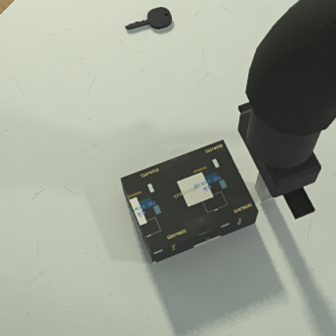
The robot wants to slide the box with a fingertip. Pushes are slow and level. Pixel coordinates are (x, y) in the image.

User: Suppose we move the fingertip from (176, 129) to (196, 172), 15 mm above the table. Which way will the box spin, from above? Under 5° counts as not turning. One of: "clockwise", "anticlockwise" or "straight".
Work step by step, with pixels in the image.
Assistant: In the image, it goes mostly down.
The center of mass is at (188, 200).
The push's line passes right of the center of mass.
Pushing down, right of the center of mass, turns it clockwise.
Answer: clockwise
